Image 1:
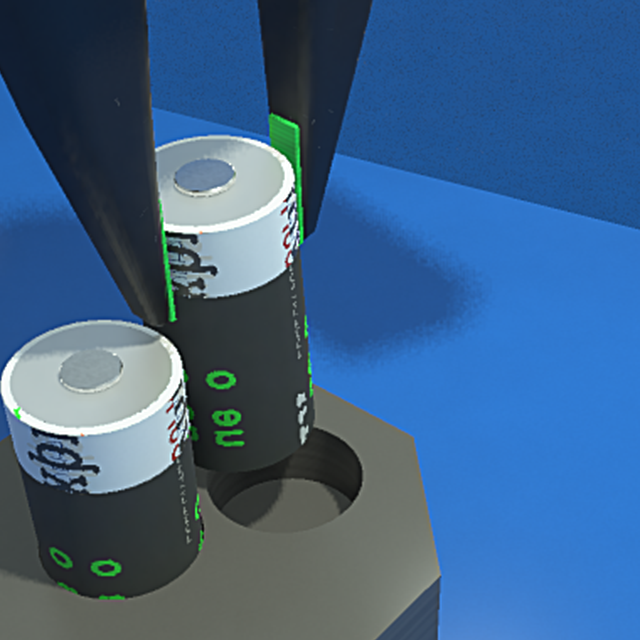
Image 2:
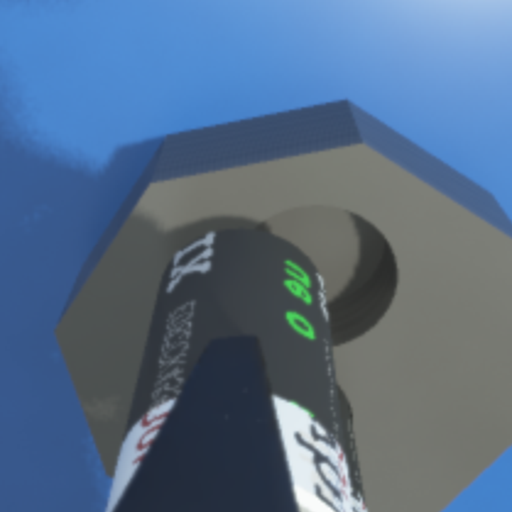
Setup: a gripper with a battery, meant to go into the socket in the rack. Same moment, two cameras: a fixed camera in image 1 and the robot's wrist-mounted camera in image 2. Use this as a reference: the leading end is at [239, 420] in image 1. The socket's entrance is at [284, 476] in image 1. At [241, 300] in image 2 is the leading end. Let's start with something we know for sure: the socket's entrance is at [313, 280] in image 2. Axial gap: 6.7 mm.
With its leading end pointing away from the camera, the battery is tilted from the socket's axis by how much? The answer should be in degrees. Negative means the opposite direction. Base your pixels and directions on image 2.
-2
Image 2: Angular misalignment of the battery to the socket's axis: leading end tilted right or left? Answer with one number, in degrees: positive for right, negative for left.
1
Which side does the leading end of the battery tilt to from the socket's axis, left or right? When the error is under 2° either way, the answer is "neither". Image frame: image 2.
neither
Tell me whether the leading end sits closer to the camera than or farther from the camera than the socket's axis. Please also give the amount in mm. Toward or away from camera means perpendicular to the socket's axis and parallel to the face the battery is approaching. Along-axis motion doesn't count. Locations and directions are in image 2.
0.1 mm farther
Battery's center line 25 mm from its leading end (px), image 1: [226, 330]
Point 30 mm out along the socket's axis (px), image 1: [278, 368]
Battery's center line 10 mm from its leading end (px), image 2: [240, 330]
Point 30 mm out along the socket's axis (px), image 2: [325, 369]
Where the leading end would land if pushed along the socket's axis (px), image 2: [242, 283]
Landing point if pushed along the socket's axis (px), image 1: [241, 442]
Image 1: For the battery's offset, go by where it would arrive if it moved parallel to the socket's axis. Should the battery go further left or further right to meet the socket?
right
